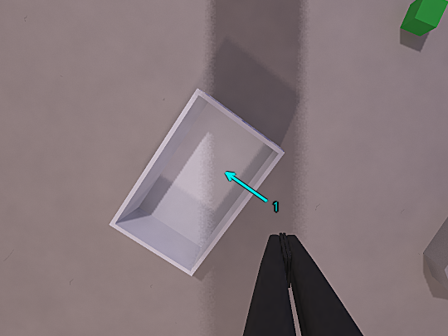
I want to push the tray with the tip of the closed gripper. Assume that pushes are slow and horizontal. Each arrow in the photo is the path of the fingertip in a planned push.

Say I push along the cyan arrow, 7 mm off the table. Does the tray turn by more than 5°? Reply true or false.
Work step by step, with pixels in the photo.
The push goes from (266, 200) to (226, 173).
In the photo, it goes mostly left.
The center of mass is at (202, 181).
The push's line passes above the center of mass.
Pushing left, above the center of mass, turns it counterclockwise.
Answer: true
